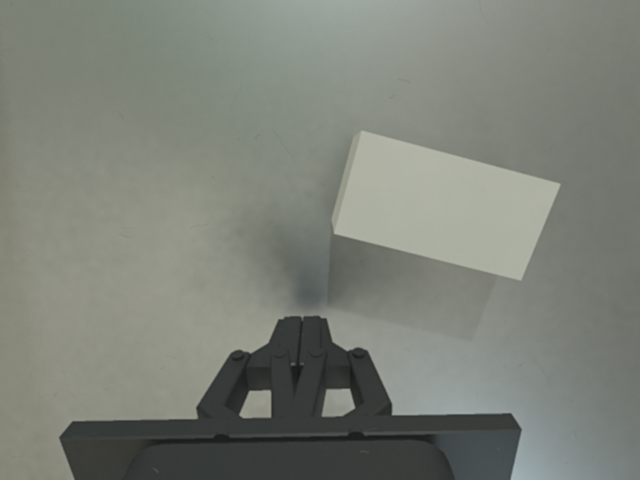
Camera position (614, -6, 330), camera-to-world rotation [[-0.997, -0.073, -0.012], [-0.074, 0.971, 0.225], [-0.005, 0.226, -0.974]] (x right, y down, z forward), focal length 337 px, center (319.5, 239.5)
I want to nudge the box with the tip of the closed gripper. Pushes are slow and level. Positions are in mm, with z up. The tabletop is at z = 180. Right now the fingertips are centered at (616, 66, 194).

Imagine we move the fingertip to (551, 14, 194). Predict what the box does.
It slides, and turns counterclockwise by about 20° (seen from above).

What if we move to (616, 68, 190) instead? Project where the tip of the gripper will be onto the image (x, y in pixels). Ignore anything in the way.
(303, 327)

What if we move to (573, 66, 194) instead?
(400, 335)

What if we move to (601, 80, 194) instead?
(335, 358)
